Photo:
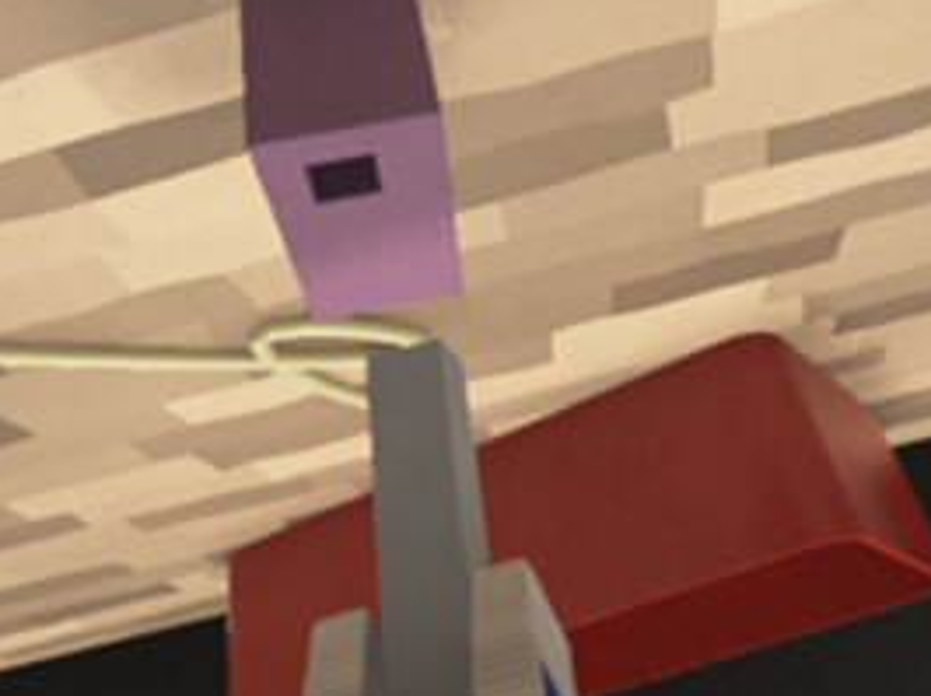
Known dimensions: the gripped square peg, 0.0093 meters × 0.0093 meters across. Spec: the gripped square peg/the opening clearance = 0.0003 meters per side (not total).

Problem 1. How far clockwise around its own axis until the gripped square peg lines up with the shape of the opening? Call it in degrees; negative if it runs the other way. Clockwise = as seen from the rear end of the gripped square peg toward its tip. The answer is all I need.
14.7

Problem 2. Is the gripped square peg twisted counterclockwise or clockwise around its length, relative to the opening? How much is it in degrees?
14.7° counterclockwise

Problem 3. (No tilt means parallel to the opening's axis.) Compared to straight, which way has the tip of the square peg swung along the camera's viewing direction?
Toward the camera

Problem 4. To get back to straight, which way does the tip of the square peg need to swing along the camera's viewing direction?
Away from the camera

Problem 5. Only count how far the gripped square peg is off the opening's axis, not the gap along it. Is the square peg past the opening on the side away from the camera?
No

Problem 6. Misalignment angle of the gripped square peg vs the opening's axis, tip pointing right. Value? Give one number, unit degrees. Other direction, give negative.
3.5

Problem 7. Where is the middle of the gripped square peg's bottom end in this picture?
(415, 359)

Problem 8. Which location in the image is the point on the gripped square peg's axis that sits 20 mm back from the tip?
(433, 543)

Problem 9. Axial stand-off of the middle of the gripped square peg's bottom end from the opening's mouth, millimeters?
31 mm

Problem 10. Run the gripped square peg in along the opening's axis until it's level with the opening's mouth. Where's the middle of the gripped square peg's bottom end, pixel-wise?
(381, 150)

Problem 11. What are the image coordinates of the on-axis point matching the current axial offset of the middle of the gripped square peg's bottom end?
(370, 387)
